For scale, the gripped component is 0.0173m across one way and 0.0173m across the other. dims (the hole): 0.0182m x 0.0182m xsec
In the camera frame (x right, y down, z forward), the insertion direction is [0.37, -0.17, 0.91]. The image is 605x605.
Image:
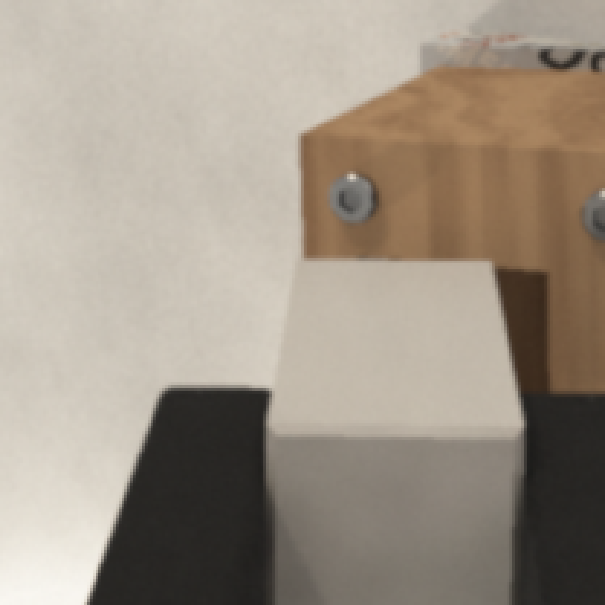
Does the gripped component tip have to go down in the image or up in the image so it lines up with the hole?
down

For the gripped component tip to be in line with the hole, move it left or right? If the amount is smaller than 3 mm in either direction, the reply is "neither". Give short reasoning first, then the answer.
Leading end at (392, 350), hole at (452, 360)
Gap along the axis ≈ 4.4 mm
Pushed straight in, it lands at (409, 335)
Its miss has a component of 43.8 px left
Scale that way ≈ 10.42 px/mm
Offset = 43.8 / 10.42 = 4.2 mm
Answer: right

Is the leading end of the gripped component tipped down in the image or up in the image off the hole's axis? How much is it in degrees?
0 degrees

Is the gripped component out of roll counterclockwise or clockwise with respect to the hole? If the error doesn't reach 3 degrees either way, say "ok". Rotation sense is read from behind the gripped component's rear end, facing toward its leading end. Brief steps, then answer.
Across its leading end, its midline runs from (303, 349) to (481, 351)
Matched to the hole, that would run from (303, 352) to (482, 349)
So it's rolled about 2° clockwise
Answer: ok

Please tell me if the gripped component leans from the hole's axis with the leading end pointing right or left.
left

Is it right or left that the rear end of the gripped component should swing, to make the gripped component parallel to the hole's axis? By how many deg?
left, 20 degrees
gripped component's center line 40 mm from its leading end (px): (393, 548)
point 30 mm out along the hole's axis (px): (328, 483)
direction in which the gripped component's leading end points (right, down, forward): [0.03, -0.18, 0.98]
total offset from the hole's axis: 4.6 mm
